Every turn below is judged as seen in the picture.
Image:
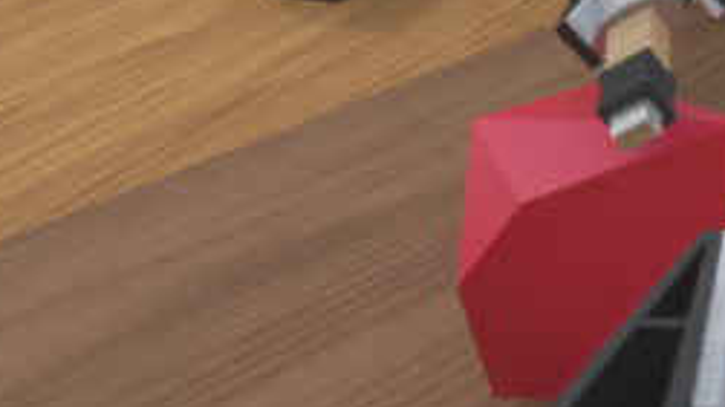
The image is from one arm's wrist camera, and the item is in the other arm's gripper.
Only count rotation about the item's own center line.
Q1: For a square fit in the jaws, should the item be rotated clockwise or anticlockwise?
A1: anticlockwise

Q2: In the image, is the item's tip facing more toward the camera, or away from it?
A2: toward
